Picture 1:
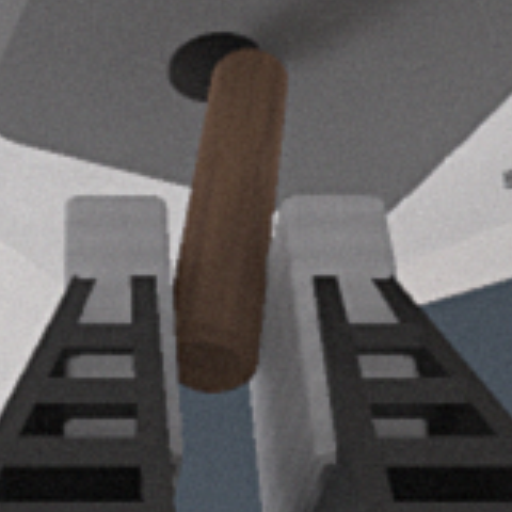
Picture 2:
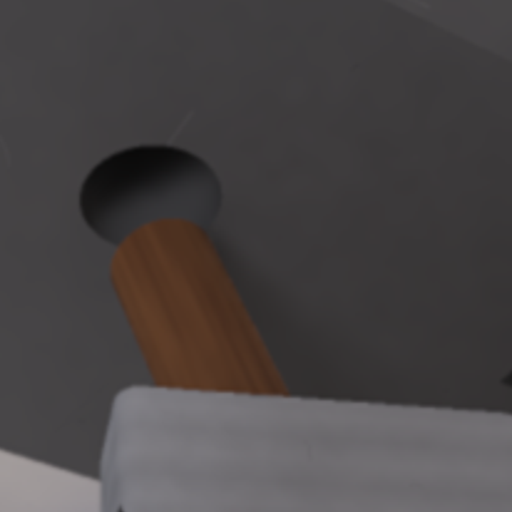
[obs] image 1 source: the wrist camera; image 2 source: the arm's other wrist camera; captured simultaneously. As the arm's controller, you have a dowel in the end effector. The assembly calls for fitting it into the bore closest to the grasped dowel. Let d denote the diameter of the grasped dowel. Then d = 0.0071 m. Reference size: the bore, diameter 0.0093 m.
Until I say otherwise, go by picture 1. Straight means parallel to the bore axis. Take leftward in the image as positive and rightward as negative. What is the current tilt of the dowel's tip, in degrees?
-9°
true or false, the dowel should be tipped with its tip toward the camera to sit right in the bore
true
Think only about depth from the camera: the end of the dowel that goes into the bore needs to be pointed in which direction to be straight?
Toward the camera
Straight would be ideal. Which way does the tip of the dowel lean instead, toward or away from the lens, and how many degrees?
Away from the lens, 15°
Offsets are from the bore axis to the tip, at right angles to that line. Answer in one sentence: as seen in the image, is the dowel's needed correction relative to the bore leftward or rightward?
Its needed correction is leftward.
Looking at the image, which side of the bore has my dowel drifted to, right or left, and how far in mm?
Right, 3.1 mm
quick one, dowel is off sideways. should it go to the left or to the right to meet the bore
to the left
